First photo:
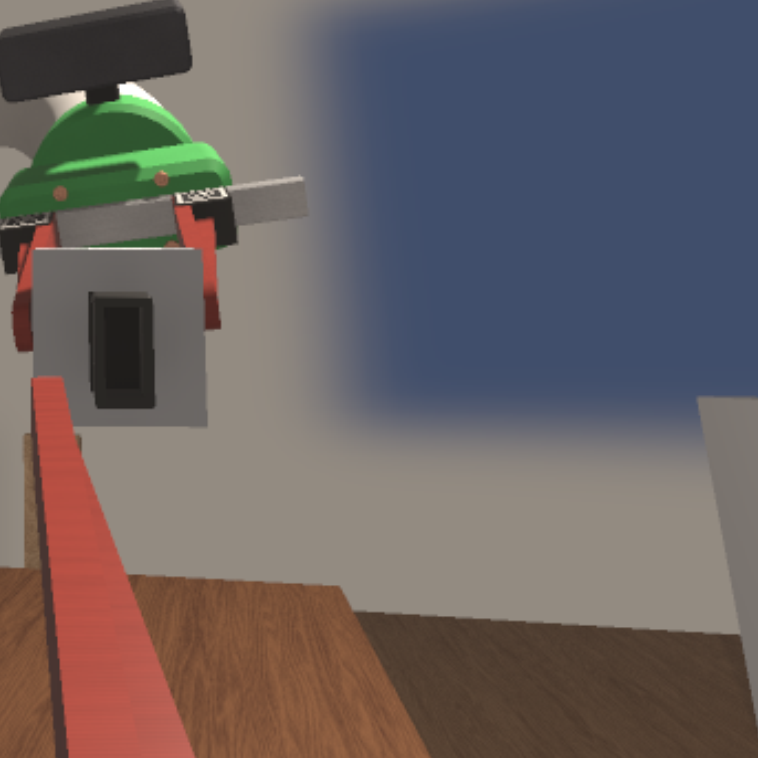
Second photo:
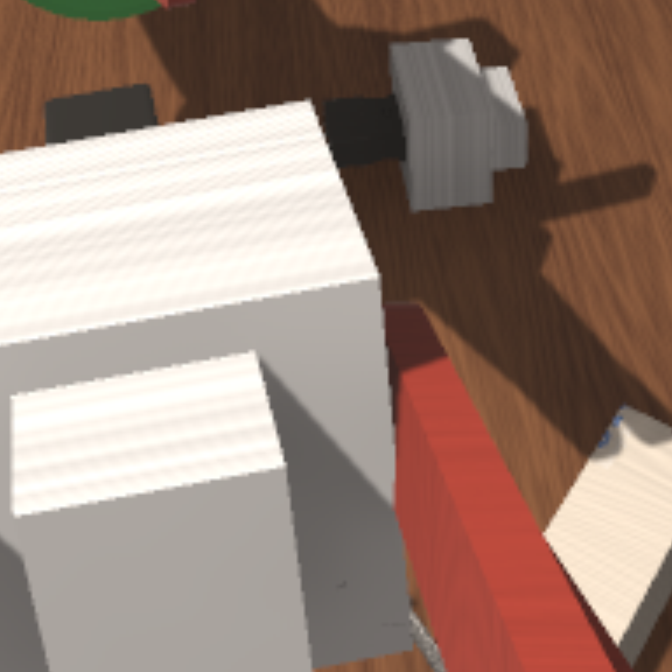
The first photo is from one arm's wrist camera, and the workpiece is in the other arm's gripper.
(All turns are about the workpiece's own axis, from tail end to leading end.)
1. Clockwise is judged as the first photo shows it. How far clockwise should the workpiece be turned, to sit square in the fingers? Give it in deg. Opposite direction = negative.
-7
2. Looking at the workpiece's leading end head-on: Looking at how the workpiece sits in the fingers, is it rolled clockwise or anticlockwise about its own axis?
clockwise
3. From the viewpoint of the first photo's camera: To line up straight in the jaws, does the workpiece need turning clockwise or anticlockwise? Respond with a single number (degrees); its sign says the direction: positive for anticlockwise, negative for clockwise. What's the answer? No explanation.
7
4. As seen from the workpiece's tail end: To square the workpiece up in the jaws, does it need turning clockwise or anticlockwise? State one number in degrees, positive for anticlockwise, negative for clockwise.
-7
